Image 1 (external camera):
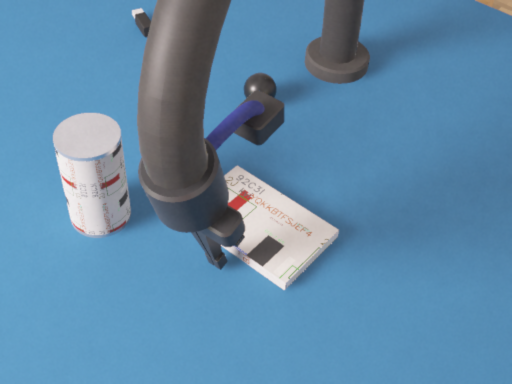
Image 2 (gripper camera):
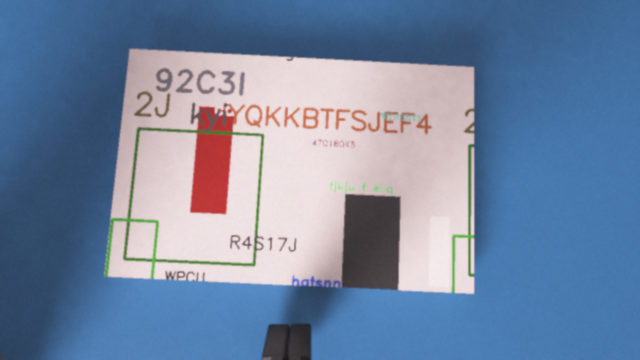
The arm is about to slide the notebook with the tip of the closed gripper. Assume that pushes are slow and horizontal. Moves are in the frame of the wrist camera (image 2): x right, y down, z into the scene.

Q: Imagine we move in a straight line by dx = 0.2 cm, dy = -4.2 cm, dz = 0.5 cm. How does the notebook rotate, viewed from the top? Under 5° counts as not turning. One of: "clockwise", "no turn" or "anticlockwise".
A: no turn

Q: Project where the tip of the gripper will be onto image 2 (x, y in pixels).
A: (296, 232)
